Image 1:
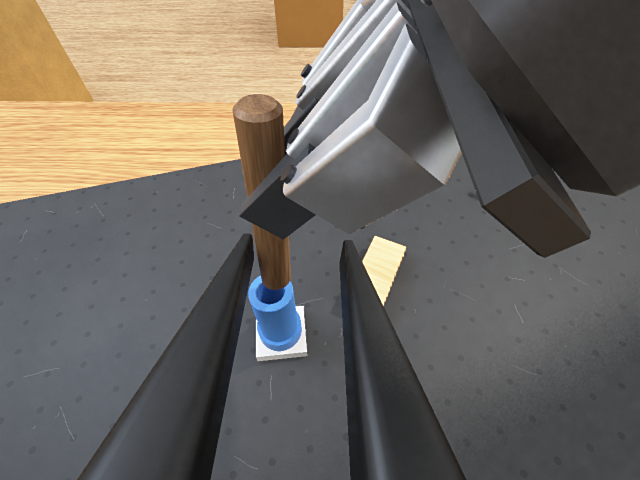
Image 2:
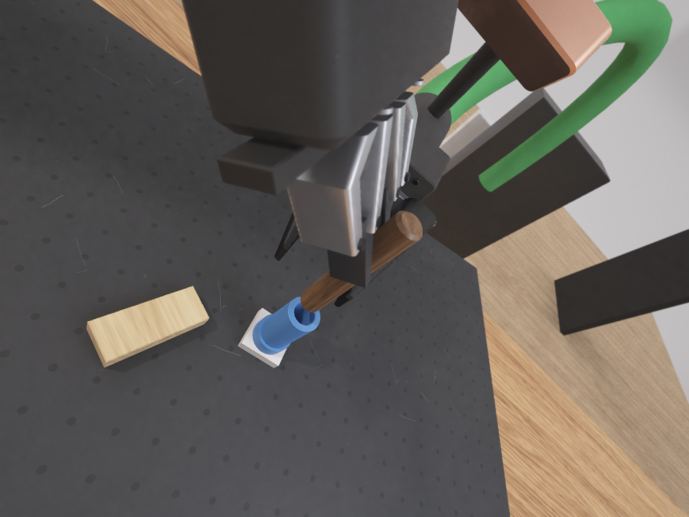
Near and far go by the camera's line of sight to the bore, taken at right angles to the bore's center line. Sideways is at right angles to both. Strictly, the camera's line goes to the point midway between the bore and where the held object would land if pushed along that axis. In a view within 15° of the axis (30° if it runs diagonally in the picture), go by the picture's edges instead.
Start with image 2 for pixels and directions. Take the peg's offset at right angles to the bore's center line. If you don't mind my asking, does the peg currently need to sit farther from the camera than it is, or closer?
farther
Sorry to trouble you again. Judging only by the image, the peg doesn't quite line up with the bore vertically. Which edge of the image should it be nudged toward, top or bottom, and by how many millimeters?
Bottom, 4.1 mm
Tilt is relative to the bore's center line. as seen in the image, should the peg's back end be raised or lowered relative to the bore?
it should be lowered.
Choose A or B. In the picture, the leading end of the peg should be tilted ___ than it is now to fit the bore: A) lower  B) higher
B
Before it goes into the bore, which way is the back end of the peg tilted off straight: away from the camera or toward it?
The back end is tilted 3.0° toward the camera.
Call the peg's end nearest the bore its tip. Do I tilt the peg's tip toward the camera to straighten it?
Yes.
